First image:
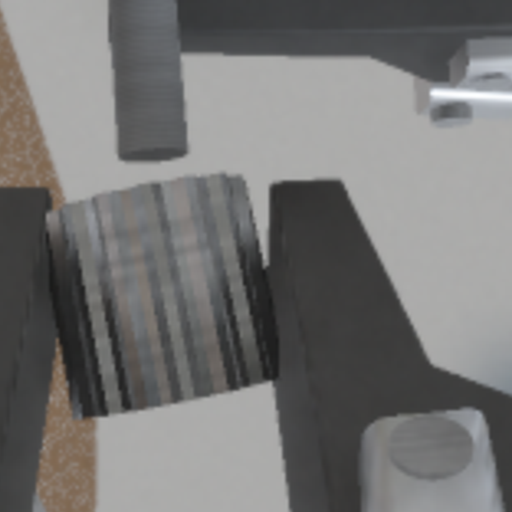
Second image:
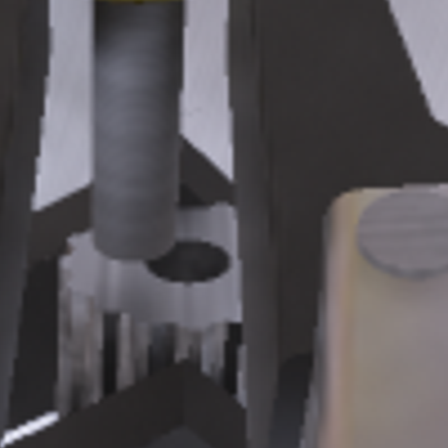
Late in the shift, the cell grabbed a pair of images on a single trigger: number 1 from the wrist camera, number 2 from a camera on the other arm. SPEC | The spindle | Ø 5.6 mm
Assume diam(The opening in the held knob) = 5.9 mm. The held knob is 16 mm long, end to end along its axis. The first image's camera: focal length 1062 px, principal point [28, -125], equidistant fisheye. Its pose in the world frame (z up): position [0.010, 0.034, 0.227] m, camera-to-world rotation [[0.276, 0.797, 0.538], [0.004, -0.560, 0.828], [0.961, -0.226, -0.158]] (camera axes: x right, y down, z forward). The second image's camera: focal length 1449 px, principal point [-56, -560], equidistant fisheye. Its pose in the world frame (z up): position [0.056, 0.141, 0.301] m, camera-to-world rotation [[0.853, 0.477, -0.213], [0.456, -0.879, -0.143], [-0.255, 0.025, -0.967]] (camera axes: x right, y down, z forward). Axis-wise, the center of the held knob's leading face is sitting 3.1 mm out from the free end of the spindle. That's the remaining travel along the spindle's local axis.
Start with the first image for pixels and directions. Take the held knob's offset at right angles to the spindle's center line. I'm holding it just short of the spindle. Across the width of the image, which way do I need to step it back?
To the right.

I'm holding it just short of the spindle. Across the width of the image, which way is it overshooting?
To the left.
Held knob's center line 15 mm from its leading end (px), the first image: [178, 382]
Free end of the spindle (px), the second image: [133, 236]
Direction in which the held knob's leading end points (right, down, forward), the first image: [-0.17, -0.87, 0.47]

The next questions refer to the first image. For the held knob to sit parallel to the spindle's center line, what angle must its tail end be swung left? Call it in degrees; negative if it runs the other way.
+8

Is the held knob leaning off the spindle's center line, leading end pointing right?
No

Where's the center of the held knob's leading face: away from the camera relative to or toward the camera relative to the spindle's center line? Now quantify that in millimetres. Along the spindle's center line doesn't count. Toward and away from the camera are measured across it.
Away, 4 mm

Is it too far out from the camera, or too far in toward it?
Too far out from the camera, 4 mm.
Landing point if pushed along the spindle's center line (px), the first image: [139, 165]
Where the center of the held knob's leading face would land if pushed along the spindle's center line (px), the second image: [189, 226]
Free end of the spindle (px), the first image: [153, 155]
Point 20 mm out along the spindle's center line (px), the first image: [167, 410]
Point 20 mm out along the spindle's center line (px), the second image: [125, 438]
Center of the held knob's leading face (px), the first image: [142, 202]
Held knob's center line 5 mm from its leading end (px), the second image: [184, 320]
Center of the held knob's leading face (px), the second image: [187, 261]
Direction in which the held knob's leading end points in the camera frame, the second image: [-0.01, -1.00, 0.01]
